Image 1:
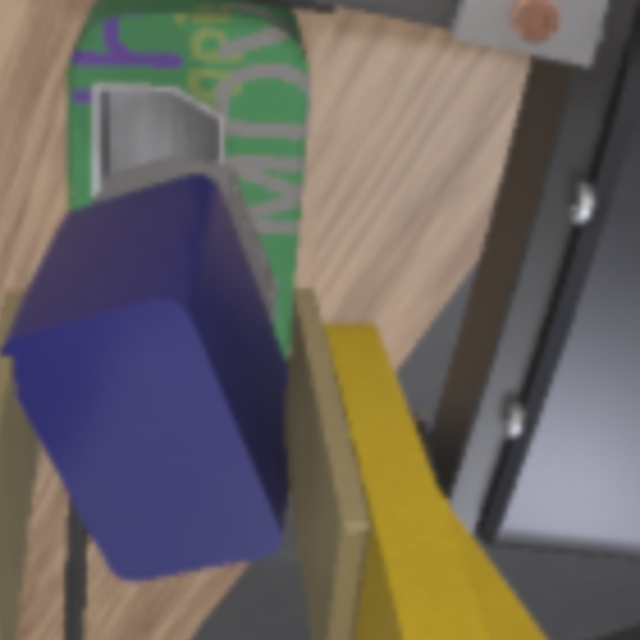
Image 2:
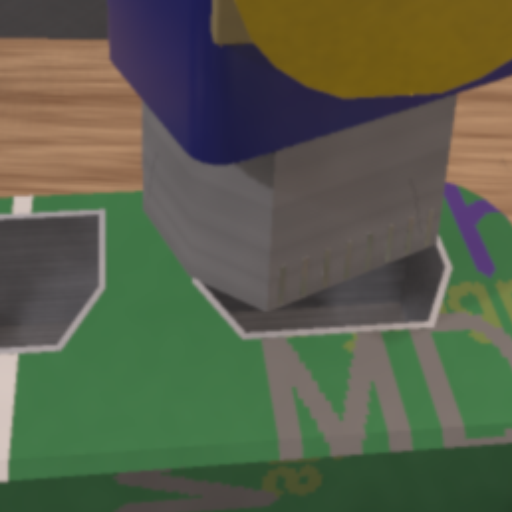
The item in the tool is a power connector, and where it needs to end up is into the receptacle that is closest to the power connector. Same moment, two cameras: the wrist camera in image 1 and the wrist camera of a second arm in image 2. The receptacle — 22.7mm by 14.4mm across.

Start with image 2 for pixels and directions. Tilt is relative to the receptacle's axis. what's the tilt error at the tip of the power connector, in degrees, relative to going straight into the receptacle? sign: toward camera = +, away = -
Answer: +5°
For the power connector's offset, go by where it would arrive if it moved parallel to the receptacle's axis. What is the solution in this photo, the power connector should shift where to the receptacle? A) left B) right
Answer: B
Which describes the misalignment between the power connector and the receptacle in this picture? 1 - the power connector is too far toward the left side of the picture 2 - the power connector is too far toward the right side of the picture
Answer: 1
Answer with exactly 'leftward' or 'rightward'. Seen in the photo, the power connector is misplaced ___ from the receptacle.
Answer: leftward
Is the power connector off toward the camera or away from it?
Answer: toward
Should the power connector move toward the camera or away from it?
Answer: away
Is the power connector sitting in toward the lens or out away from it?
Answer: in
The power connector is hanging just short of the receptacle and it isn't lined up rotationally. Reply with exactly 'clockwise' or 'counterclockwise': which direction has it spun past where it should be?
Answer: counterclockwise
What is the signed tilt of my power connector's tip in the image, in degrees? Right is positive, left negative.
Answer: 2°
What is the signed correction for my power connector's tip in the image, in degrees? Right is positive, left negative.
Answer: -2°
